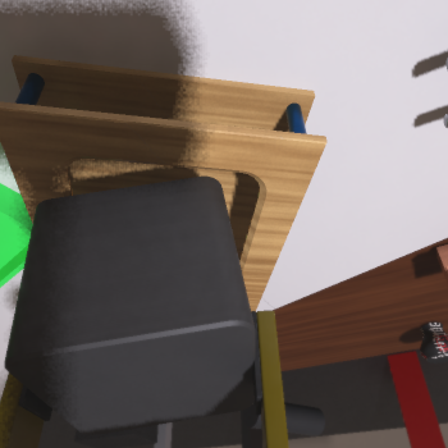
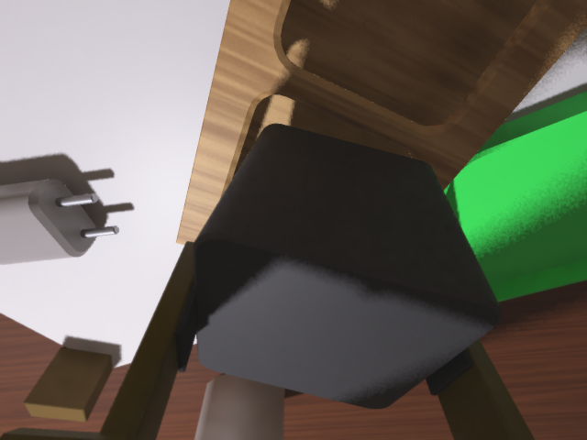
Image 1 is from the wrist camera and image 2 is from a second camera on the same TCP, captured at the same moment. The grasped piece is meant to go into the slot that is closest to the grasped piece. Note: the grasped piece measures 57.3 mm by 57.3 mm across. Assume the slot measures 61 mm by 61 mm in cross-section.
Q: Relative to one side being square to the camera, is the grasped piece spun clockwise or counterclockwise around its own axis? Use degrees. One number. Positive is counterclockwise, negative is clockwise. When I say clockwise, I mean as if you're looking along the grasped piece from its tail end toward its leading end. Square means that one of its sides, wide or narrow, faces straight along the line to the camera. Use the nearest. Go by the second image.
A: -12
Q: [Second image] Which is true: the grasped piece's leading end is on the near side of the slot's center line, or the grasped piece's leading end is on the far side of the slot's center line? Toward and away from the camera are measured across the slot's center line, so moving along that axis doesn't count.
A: Far side
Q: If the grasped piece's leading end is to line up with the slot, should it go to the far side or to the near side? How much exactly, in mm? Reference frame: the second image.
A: Near side, 2.6 mm
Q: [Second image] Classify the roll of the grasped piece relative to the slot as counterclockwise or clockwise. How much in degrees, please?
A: Counterclockwise, 11°
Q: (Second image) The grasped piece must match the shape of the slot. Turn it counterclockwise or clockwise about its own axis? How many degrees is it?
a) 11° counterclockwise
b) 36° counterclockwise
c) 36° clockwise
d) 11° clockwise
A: d
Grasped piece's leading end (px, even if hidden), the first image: [146, 250]
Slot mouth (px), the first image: [164, 234]
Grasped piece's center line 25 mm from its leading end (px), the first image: [148, 308]
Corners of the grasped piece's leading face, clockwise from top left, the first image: [32, 201], [218, 174], [227, 284], [93, 305]
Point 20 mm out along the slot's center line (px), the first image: [160, 280]
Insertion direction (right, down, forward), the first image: [-0.01, -0.83, 0.55]
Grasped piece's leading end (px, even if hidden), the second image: [326, 211]
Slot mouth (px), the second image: [310, 197]
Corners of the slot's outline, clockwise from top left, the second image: [262, 87], [424, 159], [341, 268], [215, 229]
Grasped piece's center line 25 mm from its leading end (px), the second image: [322, 260]
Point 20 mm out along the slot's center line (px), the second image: [313, 230]
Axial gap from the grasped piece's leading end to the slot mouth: 6.9 mm
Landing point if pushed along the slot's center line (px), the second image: [324, 201]
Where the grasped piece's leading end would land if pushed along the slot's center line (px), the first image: [148, 234]
